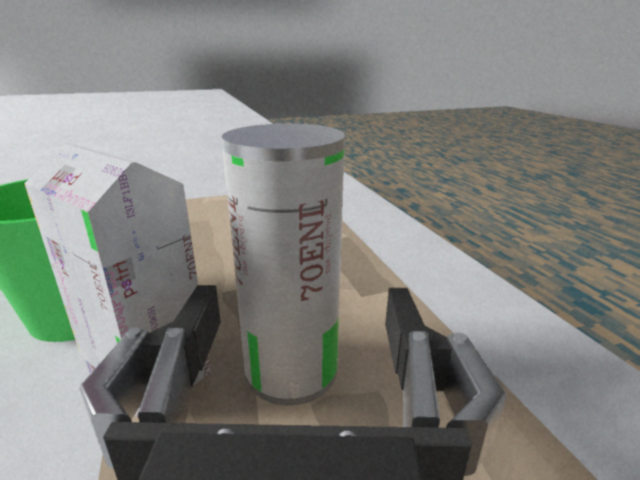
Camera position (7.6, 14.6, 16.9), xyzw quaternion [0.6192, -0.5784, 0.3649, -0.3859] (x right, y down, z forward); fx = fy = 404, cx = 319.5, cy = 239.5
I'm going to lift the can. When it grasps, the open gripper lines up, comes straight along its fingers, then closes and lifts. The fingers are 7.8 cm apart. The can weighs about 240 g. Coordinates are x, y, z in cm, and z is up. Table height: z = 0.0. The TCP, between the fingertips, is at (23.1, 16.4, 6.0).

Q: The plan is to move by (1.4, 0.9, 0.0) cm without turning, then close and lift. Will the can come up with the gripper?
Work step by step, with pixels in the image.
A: Open fingertips: (209, 287) and (365, 289)
Their height above the table: 6.0 cm
Way in: clear.
The fingers overlap it by 1.9 cm from their tips.
Width at the pads: 5.0 cm
Once gripped, the pads press on it about 15° from head-on.
Weight: about 240 g
Center of mass: (288, 268)
The pads can hold that.
Answer: Yes.
